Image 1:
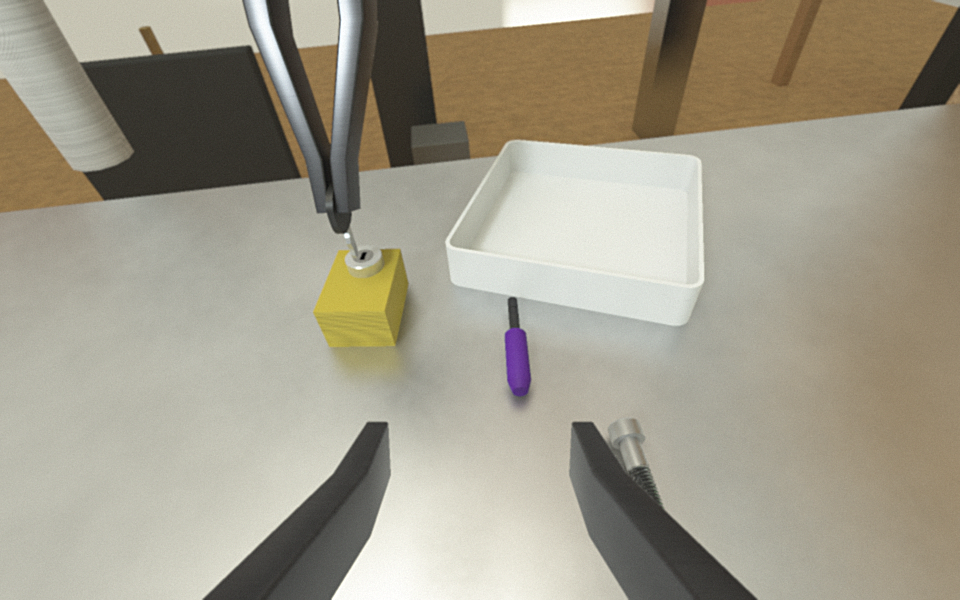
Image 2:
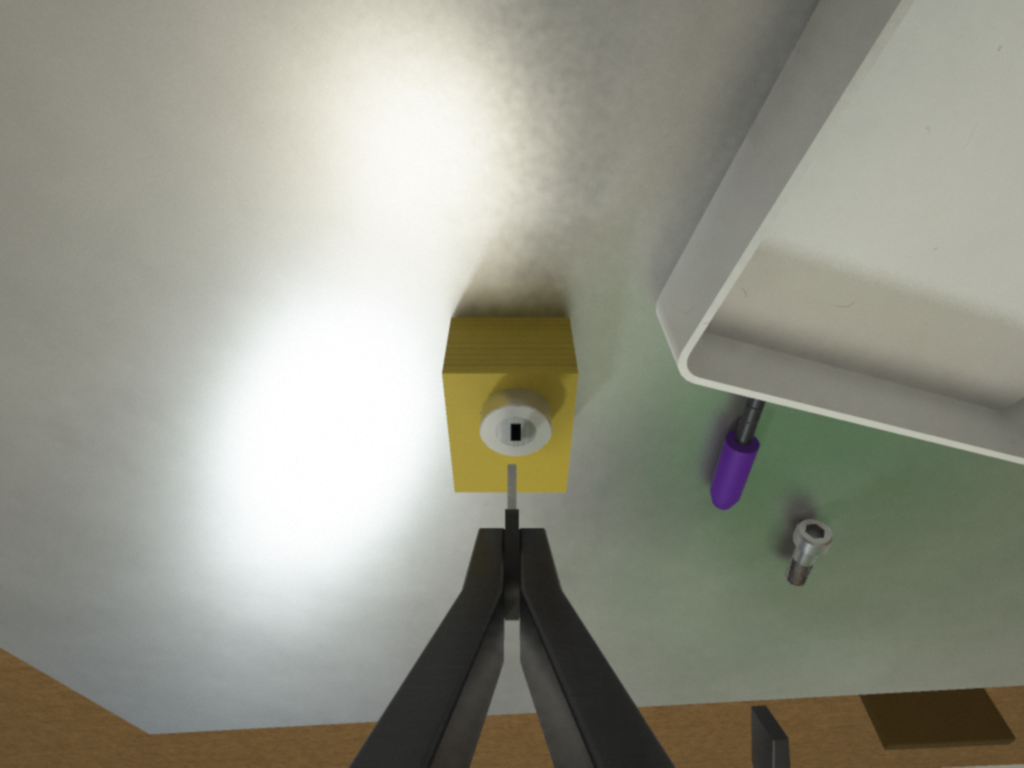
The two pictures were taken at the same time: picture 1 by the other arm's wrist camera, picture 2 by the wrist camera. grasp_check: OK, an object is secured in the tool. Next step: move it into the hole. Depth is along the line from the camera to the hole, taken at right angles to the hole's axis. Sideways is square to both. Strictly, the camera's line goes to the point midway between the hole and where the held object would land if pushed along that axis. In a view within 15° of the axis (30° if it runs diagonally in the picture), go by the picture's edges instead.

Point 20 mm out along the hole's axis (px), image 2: [516, 483]
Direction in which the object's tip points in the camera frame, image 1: [0.06, 0.71, 0.70]
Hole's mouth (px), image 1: [363, 256]

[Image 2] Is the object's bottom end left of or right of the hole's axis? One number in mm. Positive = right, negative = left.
-1
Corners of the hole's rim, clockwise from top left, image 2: [510, 423], [521, 423], [520, 440], [510, 440]
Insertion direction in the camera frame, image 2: [0.00, -0.64, 0.77]

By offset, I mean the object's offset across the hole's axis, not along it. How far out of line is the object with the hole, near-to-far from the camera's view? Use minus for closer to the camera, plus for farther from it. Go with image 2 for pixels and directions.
+8 mm

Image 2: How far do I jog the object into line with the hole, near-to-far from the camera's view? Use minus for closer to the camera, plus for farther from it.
-8 mm
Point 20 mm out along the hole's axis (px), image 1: [354, 229]
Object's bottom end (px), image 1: [355, 256]

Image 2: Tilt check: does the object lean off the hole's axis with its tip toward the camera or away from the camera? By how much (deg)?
0 degrees
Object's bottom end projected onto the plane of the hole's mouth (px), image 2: [511, 450]
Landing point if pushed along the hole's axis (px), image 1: [358, 265]
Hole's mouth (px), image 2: [515, 432]
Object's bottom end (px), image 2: [511, 465]
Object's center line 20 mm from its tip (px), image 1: [346, 228]
